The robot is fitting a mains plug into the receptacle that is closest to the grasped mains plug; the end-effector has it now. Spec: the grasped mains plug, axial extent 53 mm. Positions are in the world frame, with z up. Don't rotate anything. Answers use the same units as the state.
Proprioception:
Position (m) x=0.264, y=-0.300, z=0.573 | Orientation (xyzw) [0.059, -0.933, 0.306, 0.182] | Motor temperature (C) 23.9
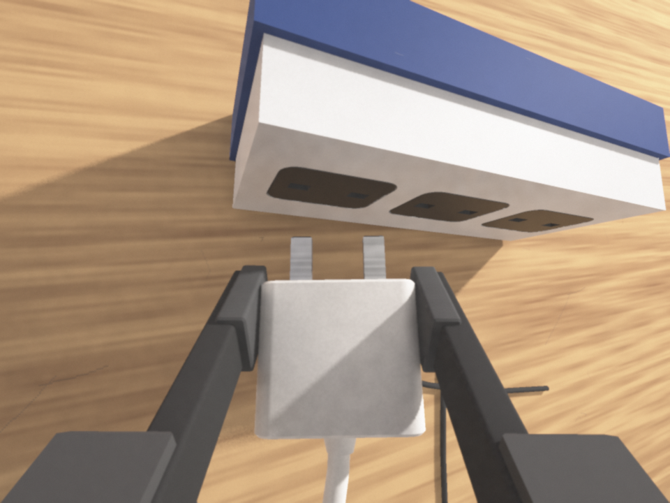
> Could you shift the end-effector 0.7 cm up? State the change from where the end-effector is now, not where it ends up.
x=0.000, y=0.000, z=0.007
